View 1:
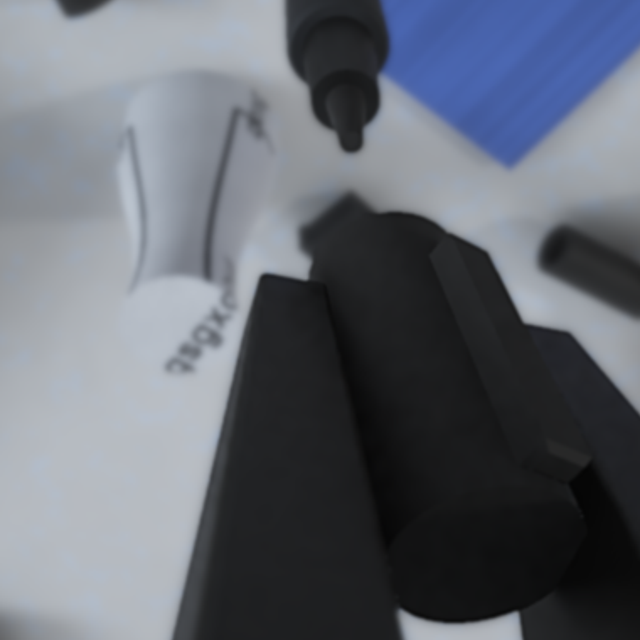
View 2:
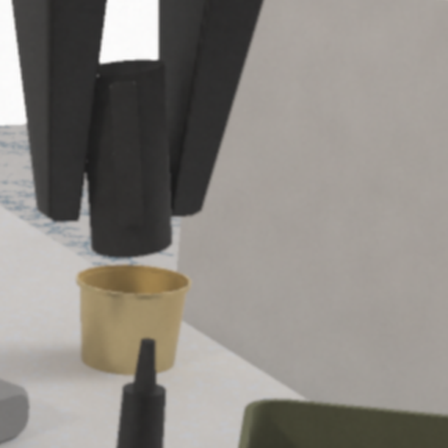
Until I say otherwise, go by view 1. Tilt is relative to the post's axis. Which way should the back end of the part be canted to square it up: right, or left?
It should be canted left.

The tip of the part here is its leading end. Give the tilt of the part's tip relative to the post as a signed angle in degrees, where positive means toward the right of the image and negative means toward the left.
-7°

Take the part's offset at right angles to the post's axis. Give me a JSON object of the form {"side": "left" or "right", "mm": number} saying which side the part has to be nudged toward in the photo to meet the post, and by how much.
{"side": "left", "mm": 1}

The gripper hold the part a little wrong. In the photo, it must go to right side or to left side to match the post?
Left side

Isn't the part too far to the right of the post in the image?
Yes

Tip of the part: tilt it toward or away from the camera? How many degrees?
Away, 3°

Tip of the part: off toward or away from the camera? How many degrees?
Toward, 3°

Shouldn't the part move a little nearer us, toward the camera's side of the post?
Yes
